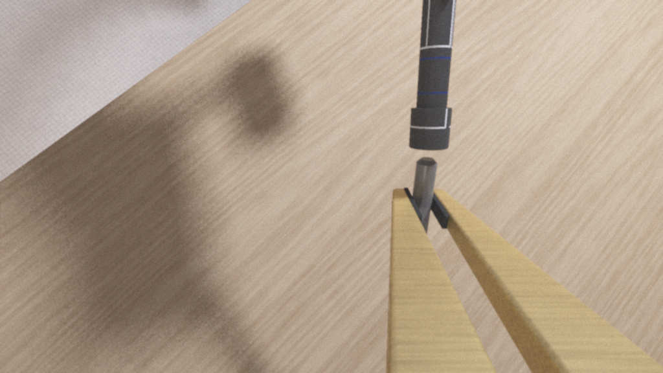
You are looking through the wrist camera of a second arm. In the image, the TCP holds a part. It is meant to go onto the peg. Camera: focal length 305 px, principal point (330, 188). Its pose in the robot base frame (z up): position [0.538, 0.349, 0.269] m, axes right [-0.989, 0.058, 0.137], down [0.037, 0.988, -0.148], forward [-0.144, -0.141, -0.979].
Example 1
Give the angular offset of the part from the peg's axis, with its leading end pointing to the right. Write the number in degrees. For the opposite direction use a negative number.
3.2
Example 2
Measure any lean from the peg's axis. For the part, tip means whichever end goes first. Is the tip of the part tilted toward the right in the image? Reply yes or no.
yes
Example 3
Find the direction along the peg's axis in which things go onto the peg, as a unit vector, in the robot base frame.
[-0.02, 0.84, -0.53]
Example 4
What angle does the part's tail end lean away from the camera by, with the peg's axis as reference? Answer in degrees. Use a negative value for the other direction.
6.6
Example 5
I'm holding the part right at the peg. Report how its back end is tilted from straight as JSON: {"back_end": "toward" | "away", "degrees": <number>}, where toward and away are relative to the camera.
{"back_end": "away", "degrees": 6.6}
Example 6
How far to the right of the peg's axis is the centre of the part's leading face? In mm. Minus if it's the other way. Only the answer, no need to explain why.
-0.2
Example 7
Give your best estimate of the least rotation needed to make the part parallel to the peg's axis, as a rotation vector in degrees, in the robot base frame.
[-7, 0, 0]
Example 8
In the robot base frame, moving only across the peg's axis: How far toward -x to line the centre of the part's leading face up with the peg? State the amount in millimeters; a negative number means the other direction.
0.2
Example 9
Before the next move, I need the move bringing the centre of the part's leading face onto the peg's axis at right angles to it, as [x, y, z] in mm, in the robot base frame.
[-0.2, 0.1, 0.1]
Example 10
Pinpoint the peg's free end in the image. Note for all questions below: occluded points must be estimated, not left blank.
(427, 158)
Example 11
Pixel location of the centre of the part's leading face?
(428, 147)
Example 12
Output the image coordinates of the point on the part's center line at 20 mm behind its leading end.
(432, 93)
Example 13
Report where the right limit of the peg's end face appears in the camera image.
(433, 159)
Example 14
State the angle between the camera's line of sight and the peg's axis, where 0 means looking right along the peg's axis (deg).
72.4°
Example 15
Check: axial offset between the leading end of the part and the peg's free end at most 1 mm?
No
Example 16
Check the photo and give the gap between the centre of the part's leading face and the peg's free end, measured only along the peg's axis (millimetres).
4.7 mm
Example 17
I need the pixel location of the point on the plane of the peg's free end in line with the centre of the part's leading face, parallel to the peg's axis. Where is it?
(426, 158)
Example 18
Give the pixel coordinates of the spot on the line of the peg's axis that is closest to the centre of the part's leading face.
(429, 147)
